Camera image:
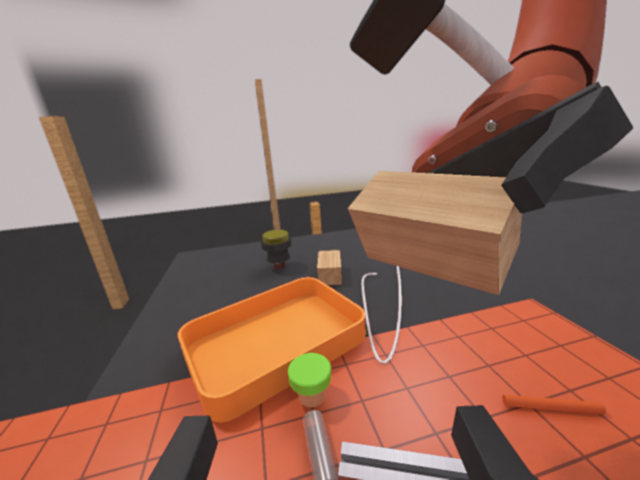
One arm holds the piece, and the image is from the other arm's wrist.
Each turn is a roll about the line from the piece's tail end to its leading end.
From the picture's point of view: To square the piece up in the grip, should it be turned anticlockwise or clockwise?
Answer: Anticlockwise
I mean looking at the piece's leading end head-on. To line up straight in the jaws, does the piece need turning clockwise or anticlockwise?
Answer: Anticlockwise
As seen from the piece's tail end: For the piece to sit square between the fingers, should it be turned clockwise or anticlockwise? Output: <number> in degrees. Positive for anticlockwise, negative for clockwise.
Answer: -32
